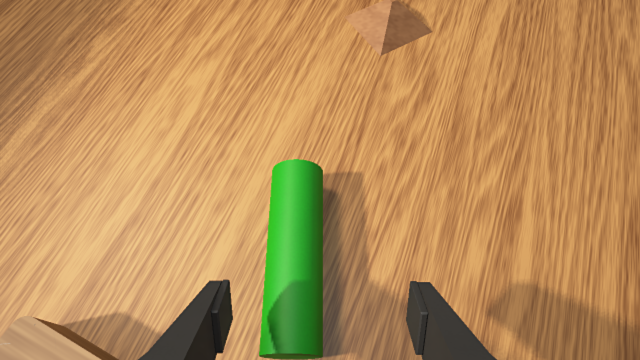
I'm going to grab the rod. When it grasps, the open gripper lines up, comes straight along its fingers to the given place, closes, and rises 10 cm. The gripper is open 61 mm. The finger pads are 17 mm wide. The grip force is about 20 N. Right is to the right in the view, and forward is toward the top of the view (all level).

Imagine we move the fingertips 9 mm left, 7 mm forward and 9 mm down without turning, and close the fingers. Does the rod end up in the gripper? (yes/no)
no

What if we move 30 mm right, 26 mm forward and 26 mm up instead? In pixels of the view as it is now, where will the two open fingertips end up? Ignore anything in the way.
(316, 198) and (506, 200)
